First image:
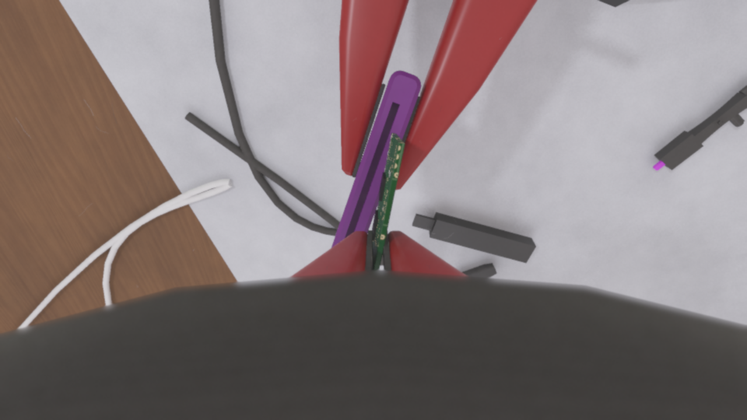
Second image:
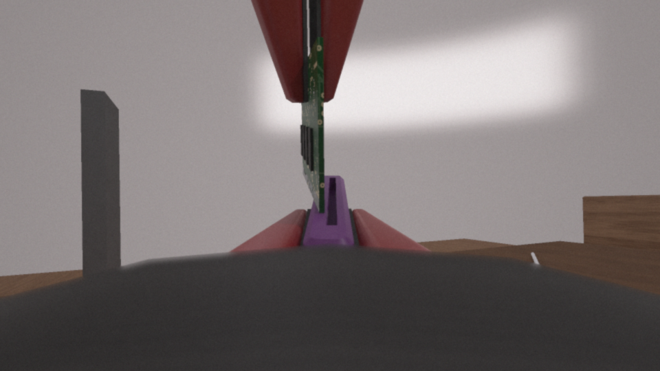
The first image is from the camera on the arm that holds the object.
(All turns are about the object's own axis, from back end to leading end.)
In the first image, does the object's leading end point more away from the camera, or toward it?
Away
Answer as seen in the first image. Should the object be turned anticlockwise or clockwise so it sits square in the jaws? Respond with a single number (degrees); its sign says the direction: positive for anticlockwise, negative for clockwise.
+11
